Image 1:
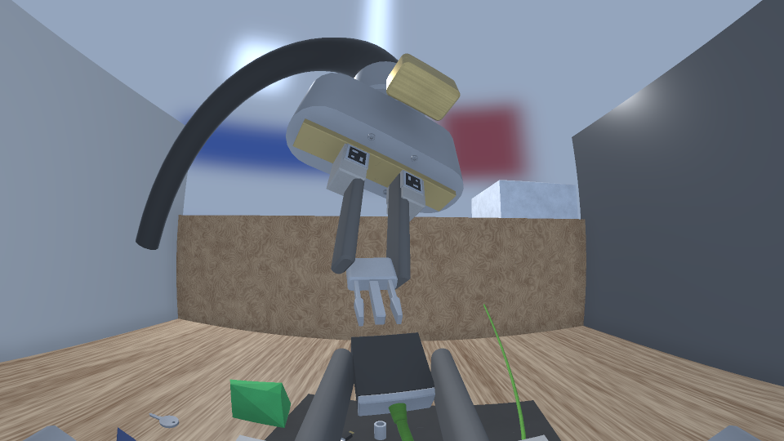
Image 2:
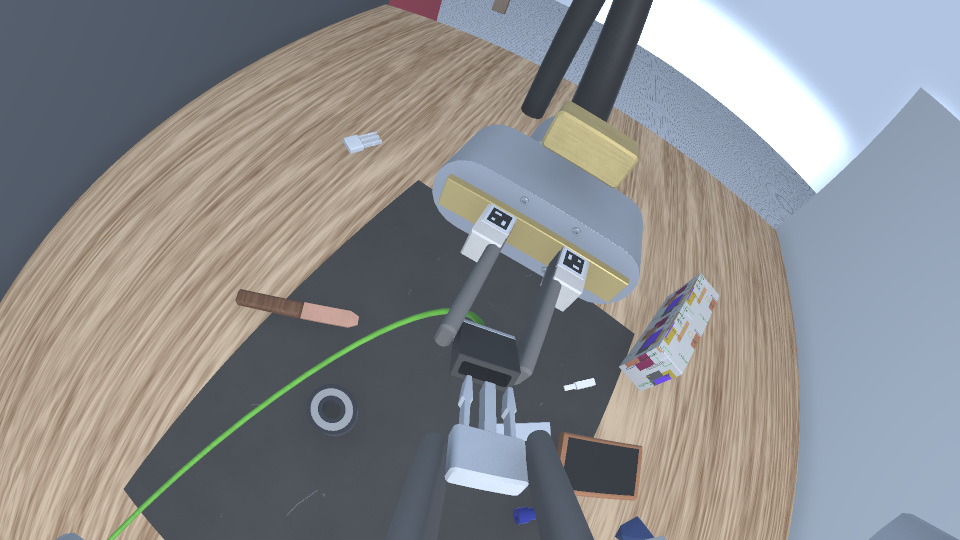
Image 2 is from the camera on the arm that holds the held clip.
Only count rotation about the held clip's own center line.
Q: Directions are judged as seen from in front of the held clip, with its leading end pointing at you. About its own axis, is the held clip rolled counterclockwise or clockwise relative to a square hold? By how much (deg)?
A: Counterclockwise, 23°
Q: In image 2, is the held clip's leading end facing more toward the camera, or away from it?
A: Away
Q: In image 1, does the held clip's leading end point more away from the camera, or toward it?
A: Toward
